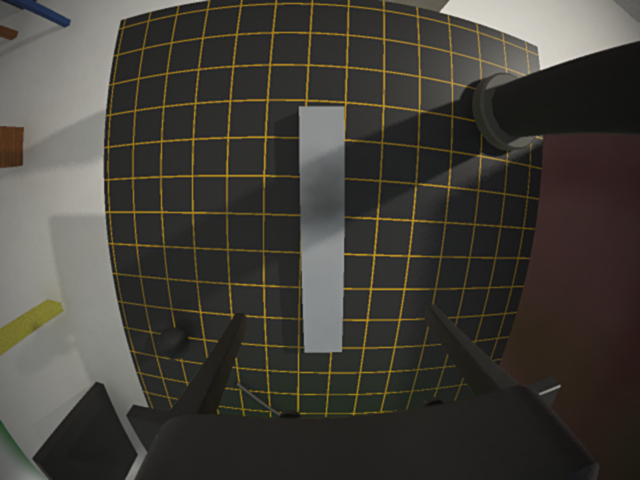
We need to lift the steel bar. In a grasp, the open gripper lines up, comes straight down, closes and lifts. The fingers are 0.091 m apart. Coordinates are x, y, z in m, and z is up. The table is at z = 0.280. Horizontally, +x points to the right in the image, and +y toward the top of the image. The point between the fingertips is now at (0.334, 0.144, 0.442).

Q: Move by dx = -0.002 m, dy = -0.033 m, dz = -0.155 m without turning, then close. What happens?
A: It swings in the fingers, since they grip too far from its center of mass.
